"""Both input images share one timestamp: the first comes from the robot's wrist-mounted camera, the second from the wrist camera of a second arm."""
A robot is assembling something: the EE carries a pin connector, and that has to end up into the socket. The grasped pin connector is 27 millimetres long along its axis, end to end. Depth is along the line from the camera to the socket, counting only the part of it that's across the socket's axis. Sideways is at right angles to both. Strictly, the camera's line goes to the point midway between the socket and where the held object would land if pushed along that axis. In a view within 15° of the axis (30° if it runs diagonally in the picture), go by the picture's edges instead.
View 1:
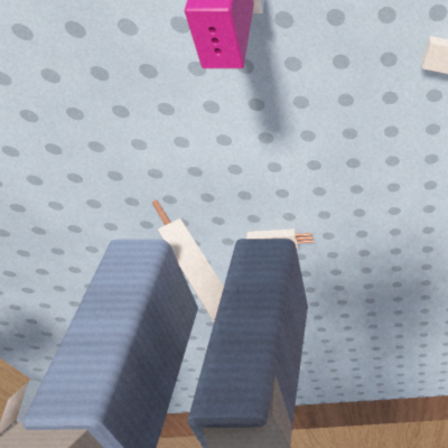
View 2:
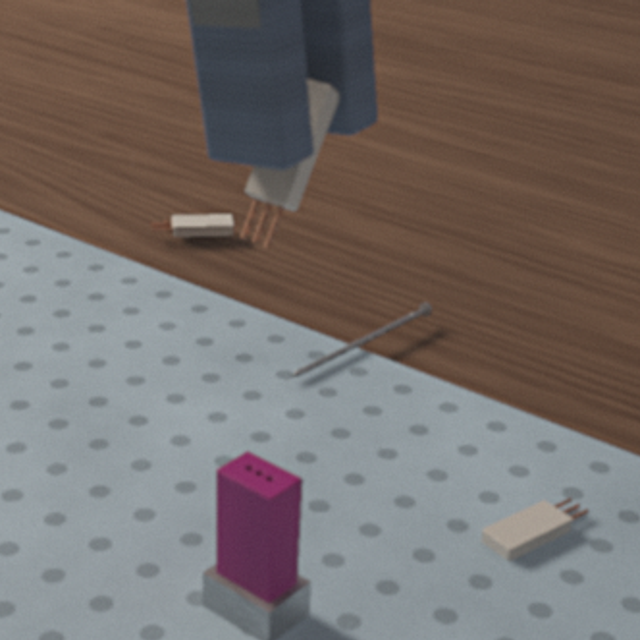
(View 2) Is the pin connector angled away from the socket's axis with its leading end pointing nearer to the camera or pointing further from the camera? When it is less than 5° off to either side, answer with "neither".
nearer
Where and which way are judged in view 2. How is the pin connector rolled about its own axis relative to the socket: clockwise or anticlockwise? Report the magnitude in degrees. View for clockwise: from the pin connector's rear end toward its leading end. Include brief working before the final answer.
Across its leading end, its midline runs from (241, 237) to (269, 247)
Matched to the socket, that would run from (241, 238) to (268, 247)
So it's rolled about 2° anticlockwise
Answer: anticlockwise, 2°
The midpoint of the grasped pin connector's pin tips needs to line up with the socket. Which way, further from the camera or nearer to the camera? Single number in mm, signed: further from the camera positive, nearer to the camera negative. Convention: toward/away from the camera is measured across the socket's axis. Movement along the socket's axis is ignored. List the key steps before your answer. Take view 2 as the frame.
View 2: leading end at (255, 242), socket at (259, 473)
View 1: leading end at (160, 212), socket at (215, 41)
Let g be the gap along the axis, d the offset away from view 2's camera, and s the offset to the right in view 2
s ≈ -1.7 mm
In view 2 it looks 37.8 mm out along the axis: 0.82 g + 0.57 d = 37.8
In view 1 it looks 28.7 mm out along the axis: 0.59 g - 0.73 d + 0.35 s = 28.7
Solving: g = 47.4 mm, d = -1.8 mm
Answer: 1.8
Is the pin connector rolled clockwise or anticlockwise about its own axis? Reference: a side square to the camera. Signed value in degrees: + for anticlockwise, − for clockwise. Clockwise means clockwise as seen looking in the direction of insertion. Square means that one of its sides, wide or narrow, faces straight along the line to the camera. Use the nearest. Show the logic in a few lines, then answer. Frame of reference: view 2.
Across its leading end, its midline runs from (241, 237) to (269, 247)
Square to the camera, that would run from (238, 236) to (271, 249)
So it's rolled about 36° clockwise
Answer: -36
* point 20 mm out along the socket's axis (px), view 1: (201, 102)
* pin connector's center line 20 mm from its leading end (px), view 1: (213, 296)
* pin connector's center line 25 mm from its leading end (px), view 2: (310, 94)
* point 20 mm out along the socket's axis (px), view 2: (261, 381)
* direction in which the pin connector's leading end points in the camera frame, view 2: [-0.36, 0.92, 0.17]
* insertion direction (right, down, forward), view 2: [-0.02, 0.80, 0.60]
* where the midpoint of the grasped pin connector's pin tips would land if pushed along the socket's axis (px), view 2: (250, 479)
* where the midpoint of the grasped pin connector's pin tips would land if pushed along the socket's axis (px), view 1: (202, 41)
